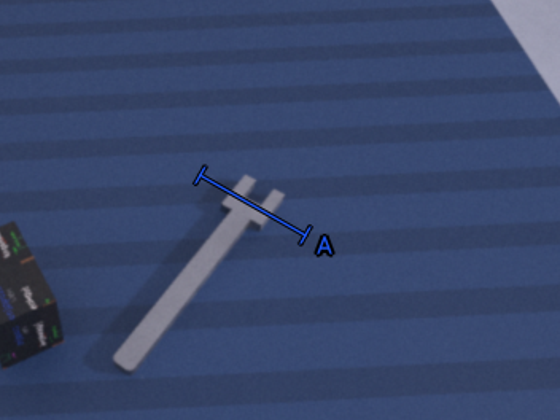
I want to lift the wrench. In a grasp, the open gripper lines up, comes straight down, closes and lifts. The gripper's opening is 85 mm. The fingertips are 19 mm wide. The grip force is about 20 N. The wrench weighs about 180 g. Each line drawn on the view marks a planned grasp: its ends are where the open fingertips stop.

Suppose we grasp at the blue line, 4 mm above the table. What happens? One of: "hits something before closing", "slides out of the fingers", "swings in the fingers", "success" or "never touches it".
success
